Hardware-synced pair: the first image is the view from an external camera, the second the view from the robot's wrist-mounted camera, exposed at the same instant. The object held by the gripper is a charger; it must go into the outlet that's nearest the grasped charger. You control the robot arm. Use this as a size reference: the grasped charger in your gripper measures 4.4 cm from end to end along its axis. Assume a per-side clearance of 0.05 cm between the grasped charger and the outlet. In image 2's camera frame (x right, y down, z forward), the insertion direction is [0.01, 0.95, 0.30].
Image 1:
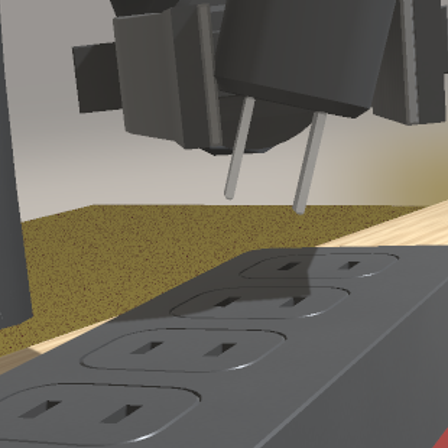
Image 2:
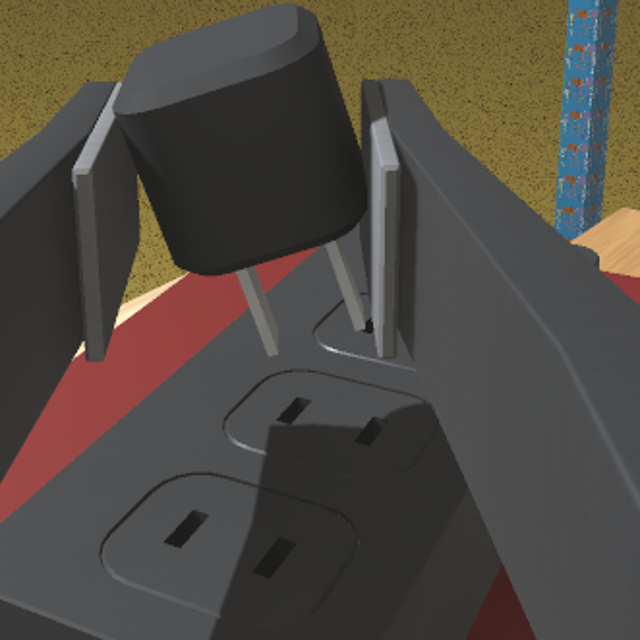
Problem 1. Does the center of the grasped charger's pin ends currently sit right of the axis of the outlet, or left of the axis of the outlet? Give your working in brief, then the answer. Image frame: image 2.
Lower end at [317, 333], outlet at [332, 420]
Gap along the axis ≈ 16.6 mm
Pushed straight in, it lands at [317, 435]
Its miss has a component of 14.9 px left
Scale that way ≈ 6.79 px/mm
Offset = 14.9 / 6.79 = 2.2 mm
Final answer: left
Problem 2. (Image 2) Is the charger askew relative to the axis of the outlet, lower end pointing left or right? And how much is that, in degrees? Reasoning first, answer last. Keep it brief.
Lower end at [317, 333]
30 mm back along its center line: [248, 144]
If it were straight, that would be at [316, 130]
The difference has a component of 68.2 px left
At about 7.49 px/mm, that's 68.2 / 7.49 = 9.1 mm
Its top leans asin(9.1 / 30) = 18° that way, so its lower end points right
Final answer: 18 degrees right
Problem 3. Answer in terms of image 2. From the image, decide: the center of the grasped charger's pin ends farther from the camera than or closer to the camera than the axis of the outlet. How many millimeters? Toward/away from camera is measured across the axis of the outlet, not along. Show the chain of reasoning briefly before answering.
Image 2: lower end at [317, 333], outlet at [332, 420]
Image 1: lower end at [262, 205], outlet at [259, 302]
Let g be the gap along the axis, d the offset away from image 2's camera, and s the offset to the right in image 2
s ≈ -2.2 mm
In image 2 it looks 11.9 mm out along the axis: 0.85 g + 0.53 d = 11.9
In image 1 it looks 17.1 mm out along the axis: 0.98 g - 0.22 d = 17.1
Solving: g = 16.5 mm, d = -4.1 mm
Final answer: 4.1 mm closer
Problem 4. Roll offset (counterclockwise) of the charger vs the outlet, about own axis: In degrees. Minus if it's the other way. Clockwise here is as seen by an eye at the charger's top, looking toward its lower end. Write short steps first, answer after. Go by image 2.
Across its lower end, its midline runs from [269, 347] to [365, 318]
Matched to the outlet, that would run from [274, 334] to [361, 332]
So it's rolled about 27° counterclockwise
Final answer: 27
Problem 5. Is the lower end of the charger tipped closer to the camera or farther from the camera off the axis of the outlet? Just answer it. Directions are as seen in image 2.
farther
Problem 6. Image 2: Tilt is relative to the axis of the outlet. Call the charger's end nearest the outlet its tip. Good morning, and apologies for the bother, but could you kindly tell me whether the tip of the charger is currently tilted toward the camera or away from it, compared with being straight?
Away
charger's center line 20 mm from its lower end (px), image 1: [287, 93]
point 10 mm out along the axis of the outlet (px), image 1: [254, 246]
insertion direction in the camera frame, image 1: [0.11, 0.96, 0.24]
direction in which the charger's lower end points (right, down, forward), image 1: [-0.20, 0.96, 0.21]
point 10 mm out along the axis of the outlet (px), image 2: [332, 360]
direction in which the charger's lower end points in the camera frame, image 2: [0.31, 0.90, 0.32]
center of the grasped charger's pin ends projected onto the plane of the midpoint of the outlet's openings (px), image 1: [270, 296]
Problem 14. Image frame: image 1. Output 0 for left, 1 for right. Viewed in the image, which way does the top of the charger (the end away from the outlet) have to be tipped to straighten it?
0
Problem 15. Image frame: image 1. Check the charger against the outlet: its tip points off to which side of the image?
Left
